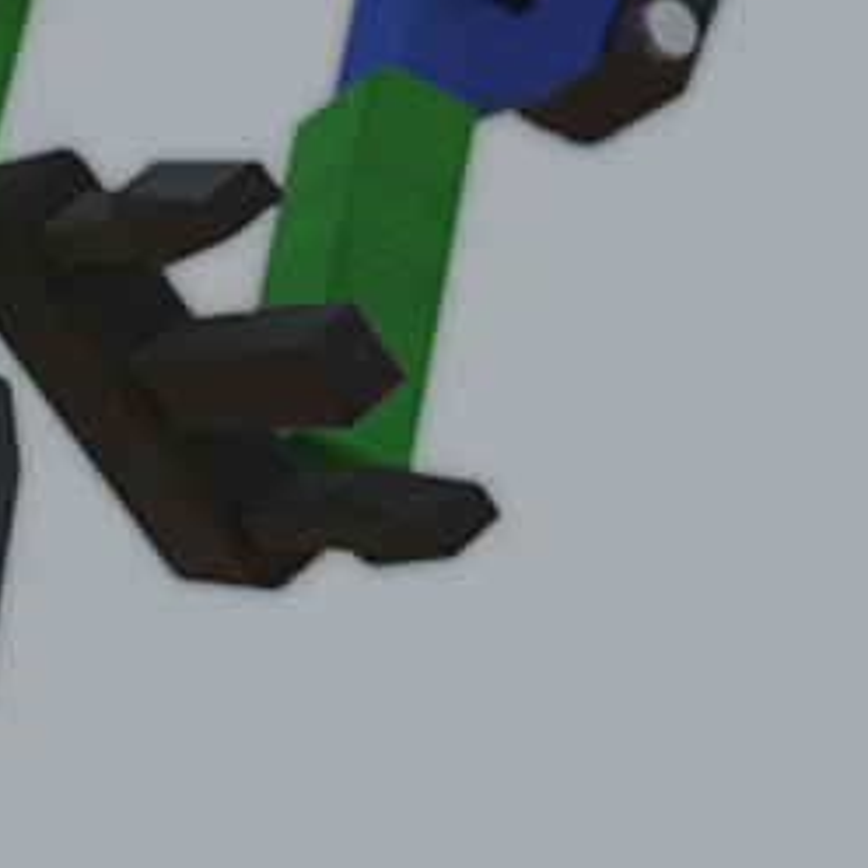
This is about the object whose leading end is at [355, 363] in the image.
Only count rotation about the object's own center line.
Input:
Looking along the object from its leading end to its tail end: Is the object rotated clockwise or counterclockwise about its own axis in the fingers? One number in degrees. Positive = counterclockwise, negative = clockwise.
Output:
-31.7
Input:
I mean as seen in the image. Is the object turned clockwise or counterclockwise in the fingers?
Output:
clockwise
